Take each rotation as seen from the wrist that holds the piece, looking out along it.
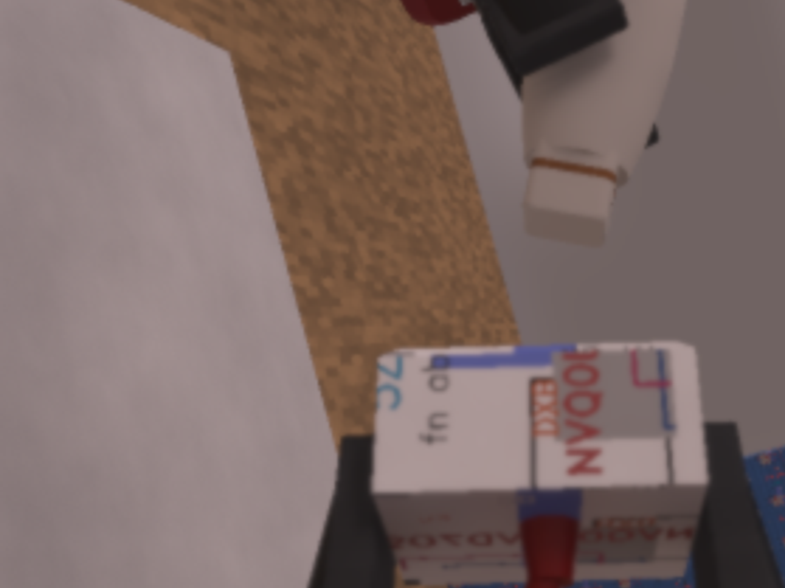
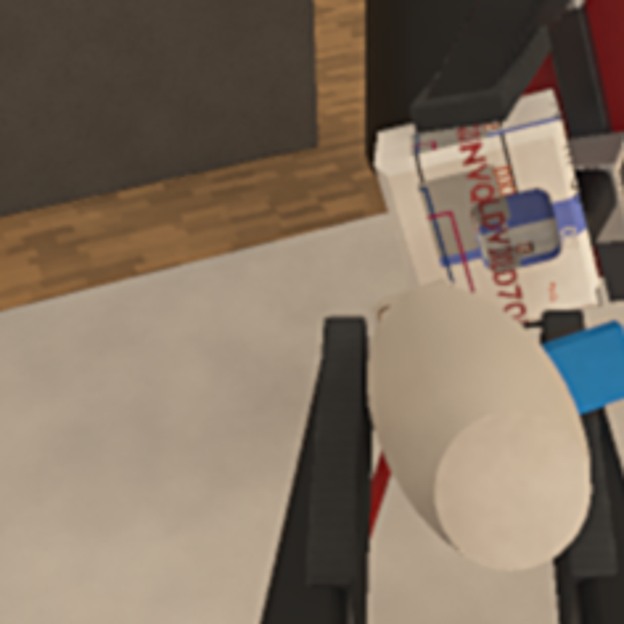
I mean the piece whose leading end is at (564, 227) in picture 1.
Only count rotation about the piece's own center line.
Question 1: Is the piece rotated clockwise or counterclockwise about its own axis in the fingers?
Counterclockwise

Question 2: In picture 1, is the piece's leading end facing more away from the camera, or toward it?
Toward

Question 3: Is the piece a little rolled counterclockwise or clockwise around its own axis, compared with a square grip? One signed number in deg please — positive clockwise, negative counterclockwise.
-15
